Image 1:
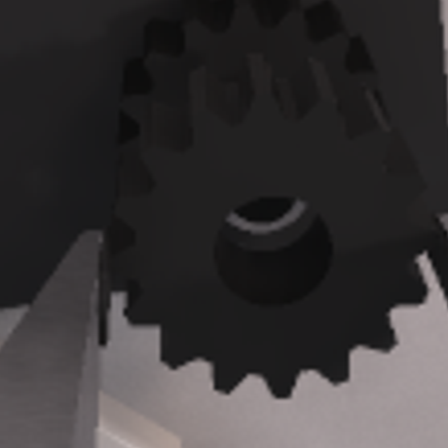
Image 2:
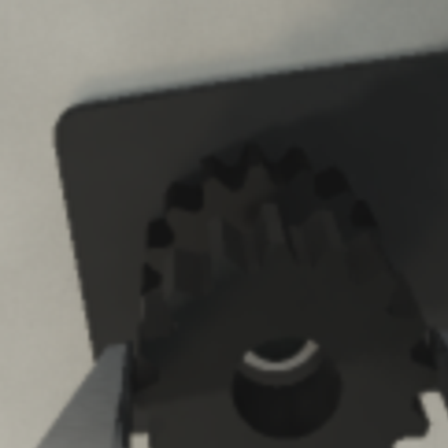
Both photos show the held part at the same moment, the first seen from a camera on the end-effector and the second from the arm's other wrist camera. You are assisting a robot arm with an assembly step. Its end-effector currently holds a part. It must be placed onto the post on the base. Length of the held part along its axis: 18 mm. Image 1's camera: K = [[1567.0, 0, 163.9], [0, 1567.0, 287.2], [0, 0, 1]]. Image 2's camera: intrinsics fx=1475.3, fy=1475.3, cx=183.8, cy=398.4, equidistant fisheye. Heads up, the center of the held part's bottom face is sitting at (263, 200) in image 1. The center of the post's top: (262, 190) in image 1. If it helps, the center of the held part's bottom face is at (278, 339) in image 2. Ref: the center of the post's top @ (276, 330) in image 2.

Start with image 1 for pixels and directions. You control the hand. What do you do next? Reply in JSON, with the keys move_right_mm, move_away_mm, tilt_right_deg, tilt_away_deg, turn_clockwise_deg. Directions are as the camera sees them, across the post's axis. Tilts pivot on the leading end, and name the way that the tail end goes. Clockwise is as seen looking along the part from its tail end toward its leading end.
{"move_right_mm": 0.0, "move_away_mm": 0.0, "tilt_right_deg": 0, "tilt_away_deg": 2, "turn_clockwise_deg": 0}
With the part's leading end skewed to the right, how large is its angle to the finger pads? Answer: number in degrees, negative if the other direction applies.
0.0
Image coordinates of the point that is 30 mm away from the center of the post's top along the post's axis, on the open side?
(277, 284)
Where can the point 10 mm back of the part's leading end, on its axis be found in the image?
(268, 227)
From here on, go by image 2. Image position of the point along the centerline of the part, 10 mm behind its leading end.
(282, 365)
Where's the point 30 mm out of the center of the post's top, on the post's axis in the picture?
(291, 406)
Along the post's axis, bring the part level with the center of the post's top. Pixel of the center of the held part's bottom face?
(276, 330)
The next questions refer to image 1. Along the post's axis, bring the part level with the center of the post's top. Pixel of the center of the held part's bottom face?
(262, 190)
